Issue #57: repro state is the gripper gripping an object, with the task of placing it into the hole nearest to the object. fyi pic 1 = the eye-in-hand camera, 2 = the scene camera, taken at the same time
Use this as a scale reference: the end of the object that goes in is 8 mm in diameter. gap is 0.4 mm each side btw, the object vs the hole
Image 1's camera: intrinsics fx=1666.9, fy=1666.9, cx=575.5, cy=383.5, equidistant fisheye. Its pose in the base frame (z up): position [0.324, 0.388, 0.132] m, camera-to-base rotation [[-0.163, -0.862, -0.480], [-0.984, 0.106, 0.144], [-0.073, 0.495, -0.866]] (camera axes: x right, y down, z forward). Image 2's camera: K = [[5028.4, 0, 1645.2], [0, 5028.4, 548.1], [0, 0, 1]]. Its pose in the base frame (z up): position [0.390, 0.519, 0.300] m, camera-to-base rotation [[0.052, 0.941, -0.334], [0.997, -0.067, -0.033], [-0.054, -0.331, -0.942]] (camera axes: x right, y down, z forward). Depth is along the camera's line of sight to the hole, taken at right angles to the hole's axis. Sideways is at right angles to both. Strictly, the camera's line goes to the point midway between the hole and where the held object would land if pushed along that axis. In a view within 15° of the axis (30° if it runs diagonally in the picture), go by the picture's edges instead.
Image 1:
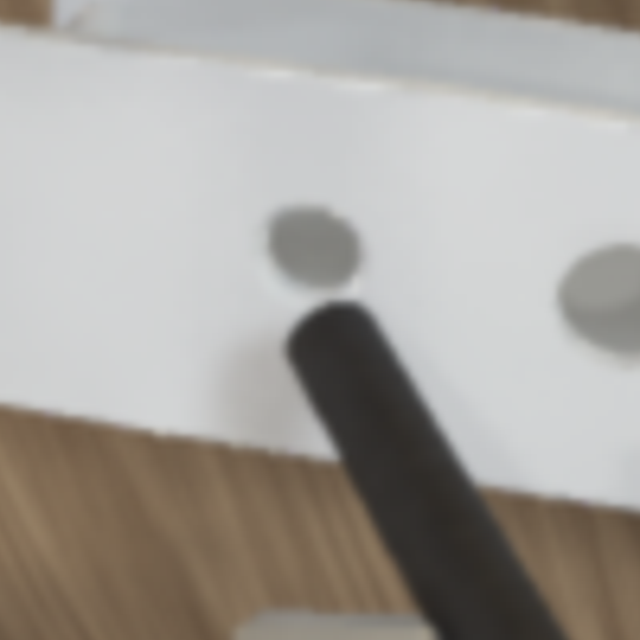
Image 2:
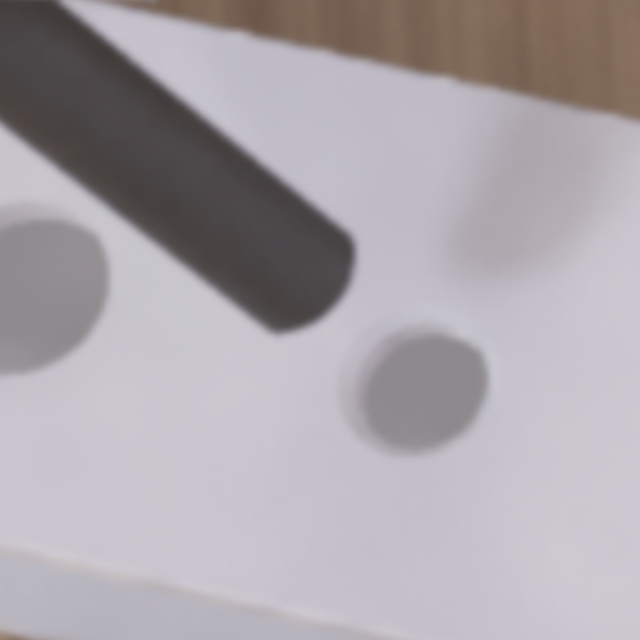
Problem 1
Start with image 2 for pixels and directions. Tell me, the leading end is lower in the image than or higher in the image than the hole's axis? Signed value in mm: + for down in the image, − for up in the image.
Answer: -2
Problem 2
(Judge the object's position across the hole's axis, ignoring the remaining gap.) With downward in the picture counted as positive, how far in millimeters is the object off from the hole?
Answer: -2 mm
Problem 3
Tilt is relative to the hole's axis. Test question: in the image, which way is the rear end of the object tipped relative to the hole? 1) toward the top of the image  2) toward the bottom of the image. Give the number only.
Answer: 1
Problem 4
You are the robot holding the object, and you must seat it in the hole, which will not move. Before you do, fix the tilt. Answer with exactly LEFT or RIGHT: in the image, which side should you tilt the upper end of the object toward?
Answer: RIGHT
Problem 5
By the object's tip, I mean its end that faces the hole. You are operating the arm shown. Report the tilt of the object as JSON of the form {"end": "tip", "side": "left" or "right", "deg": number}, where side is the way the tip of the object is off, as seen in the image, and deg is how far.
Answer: {"end": "tip", "side": "right", "deg": 28.0}
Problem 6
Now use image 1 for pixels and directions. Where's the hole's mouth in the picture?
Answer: (309, 258)
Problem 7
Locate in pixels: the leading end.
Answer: (328, 333)
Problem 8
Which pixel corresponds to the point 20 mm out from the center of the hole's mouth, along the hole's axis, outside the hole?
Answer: (254, 370)
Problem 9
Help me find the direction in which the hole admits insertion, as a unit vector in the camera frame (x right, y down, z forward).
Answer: [0.07, -0.50, 0.87]
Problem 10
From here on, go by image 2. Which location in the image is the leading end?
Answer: (317, 289)
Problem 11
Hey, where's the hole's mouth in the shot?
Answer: (417, 380)
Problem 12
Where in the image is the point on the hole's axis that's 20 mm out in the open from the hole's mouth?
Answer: (324, 260)
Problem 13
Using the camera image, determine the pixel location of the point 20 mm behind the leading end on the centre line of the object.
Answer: (84, 105)
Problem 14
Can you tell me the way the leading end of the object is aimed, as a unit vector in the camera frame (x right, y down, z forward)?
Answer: [0.51, 0.51, 0.69]
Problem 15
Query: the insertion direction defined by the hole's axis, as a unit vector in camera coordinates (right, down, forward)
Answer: [0.05, 0.33, 0.94]
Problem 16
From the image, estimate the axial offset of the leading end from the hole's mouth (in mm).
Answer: 10 mm
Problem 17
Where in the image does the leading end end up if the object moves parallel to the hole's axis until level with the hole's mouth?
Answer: (366, 351)
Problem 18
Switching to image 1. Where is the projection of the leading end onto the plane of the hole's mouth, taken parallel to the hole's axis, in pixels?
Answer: (352, 276)
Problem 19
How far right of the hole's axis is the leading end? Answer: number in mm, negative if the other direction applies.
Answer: 4
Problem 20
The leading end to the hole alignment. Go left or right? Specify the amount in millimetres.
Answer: left, 4 mm
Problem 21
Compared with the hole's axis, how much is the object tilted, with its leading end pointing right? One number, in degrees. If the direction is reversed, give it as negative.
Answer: -32.2
